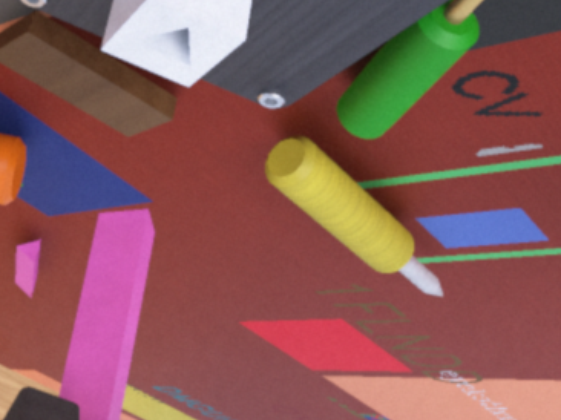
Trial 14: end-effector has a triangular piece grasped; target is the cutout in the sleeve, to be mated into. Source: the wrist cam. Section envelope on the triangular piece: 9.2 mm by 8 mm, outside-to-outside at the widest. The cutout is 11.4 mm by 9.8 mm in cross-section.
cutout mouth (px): (170, 45)
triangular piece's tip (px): (133, 218)
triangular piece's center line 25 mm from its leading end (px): (99, 392)
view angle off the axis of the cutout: 57 degrees
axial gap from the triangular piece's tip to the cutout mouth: 3.1 cm
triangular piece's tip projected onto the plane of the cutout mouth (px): (170, 45)

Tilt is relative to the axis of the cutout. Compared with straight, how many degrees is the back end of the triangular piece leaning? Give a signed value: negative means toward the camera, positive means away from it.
+3°

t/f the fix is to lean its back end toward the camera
true
